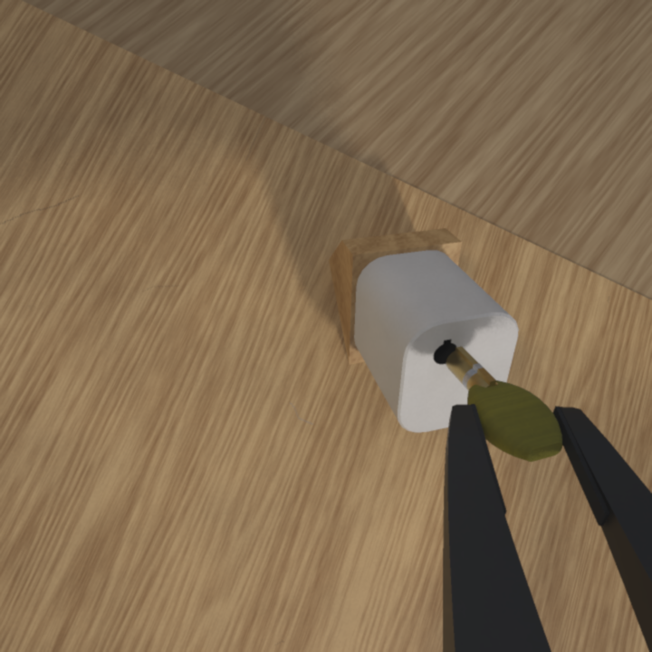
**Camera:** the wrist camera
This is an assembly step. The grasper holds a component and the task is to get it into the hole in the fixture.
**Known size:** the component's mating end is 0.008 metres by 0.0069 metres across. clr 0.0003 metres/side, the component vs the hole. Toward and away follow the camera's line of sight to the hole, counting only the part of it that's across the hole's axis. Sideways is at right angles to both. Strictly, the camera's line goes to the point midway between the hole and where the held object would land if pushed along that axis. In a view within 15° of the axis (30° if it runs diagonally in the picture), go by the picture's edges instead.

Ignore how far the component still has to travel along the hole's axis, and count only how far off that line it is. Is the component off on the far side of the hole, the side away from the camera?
Yes
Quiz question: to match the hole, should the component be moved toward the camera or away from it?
Toward it
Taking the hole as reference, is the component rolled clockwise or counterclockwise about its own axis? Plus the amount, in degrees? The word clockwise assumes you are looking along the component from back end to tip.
0 degrees
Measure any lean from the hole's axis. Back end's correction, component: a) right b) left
b
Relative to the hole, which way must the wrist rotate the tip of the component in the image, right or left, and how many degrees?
Right, 4 degrees
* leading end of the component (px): (456, 359)
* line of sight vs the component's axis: 47 degrees
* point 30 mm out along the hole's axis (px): (503, 427)
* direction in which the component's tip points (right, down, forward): [-0.31, -0.48, 0.82]
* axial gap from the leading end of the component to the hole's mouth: 1.3 mm
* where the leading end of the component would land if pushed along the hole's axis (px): (454, 356)
